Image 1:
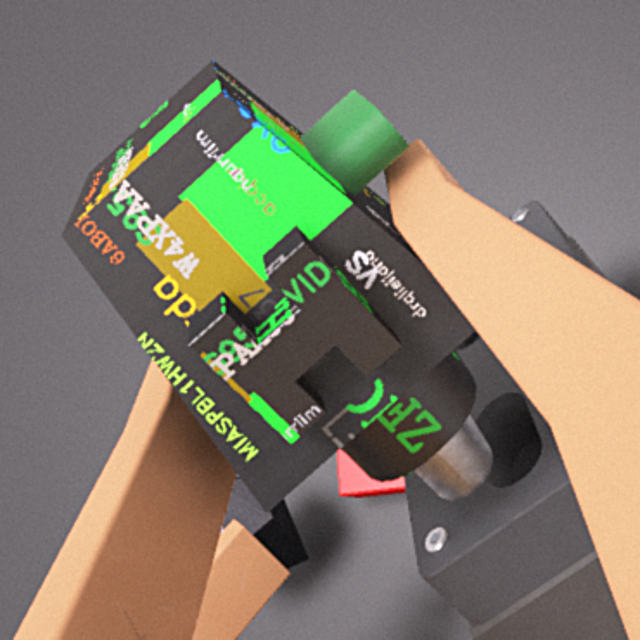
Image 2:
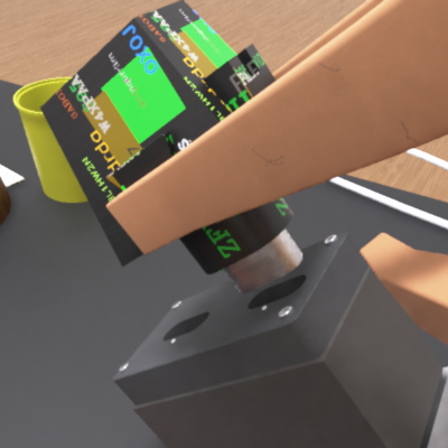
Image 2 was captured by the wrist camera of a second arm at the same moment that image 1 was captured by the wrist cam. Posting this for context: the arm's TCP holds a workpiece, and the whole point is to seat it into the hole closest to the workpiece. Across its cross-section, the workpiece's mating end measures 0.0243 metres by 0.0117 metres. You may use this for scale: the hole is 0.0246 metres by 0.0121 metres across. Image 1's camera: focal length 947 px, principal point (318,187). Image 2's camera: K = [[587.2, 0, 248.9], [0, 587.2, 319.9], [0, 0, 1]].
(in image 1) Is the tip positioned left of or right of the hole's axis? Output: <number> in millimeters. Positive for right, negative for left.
-8.4
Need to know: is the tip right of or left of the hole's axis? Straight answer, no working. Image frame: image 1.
left
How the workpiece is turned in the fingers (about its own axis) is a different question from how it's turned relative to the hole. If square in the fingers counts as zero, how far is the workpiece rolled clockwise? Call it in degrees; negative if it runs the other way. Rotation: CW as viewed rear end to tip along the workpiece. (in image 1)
-10
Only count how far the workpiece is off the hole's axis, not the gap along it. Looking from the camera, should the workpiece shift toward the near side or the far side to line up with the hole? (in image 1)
Far side
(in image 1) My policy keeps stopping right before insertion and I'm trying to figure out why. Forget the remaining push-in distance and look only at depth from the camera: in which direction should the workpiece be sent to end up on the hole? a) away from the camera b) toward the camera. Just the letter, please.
a
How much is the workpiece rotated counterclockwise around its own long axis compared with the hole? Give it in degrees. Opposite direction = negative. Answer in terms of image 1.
9
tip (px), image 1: (455,453)
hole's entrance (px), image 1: (506,437)
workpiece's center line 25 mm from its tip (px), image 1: (362,357)
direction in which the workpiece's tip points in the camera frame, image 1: [0.66, 0.71, 0.27]
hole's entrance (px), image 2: (275,292)
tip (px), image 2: (271,275)
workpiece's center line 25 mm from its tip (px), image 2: (223,208)
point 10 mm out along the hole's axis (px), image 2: (258,268)
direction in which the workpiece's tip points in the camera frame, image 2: [0.57, 0.75, 0.33]
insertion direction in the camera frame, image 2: [0.57, 0.75, 0.33]
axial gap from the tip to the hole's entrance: 8.8 mm
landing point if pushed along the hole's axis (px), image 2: (287,296)
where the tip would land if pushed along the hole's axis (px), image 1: (486,485)
